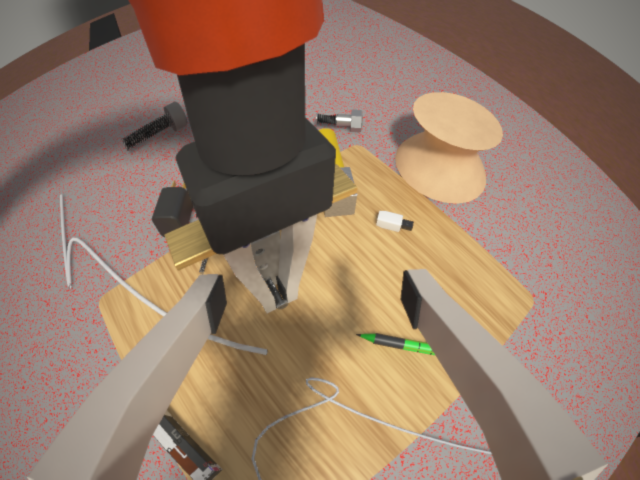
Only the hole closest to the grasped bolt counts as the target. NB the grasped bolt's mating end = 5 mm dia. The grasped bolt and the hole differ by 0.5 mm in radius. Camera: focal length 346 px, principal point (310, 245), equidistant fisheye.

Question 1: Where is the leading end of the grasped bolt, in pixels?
(268, 280)
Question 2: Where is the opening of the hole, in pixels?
(266, 279)
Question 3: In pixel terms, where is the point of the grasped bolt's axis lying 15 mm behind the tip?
(276, 294)
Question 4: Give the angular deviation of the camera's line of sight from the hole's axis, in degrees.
62.7
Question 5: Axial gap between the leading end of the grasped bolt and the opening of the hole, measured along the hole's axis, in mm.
1.0 mm
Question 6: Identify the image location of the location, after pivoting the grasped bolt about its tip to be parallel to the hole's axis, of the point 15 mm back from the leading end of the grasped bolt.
(276, 294)
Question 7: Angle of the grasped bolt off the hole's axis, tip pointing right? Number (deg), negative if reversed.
0.0
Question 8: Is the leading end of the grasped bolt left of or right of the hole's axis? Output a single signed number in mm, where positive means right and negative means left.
1.0
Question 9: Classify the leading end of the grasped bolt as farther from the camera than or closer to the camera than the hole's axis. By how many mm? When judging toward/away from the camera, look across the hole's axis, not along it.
0.2 mm farther
